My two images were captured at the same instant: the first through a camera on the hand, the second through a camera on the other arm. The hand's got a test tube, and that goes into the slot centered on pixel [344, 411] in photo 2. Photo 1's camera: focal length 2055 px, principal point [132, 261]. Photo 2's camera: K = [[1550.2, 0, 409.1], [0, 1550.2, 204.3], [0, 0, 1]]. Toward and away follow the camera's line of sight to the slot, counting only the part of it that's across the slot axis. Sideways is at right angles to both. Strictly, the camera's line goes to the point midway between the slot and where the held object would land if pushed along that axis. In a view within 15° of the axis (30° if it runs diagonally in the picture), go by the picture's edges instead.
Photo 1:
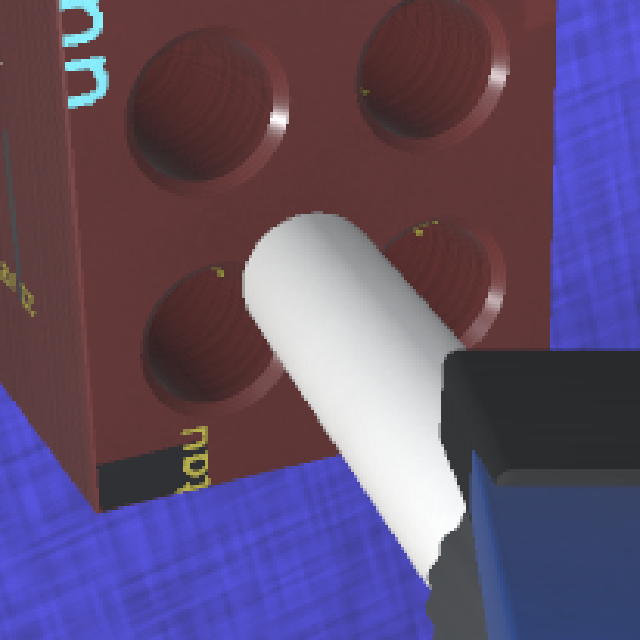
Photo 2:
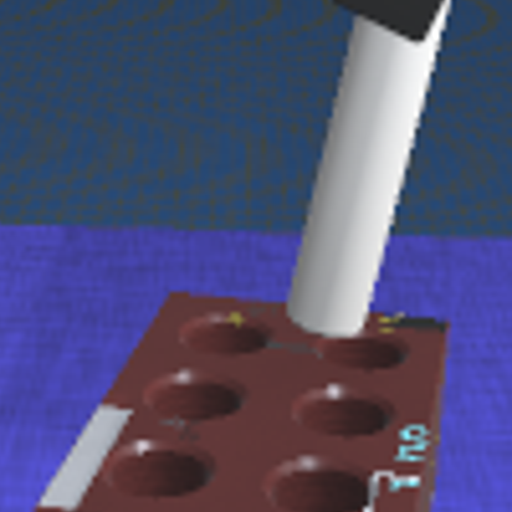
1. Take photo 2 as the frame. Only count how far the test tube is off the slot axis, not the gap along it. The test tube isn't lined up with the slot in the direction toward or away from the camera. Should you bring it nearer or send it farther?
Nearer

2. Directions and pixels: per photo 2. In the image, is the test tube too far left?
Yes

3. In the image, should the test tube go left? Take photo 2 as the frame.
No

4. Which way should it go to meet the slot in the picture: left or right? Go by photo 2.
Right

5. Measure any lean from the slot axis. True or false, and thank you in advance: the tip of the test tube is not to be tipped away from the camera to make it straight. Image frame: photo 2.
True

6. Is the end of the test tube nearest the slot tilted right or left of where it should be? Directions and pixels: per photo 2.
left

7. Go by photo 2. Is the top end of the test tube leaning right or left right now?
Right
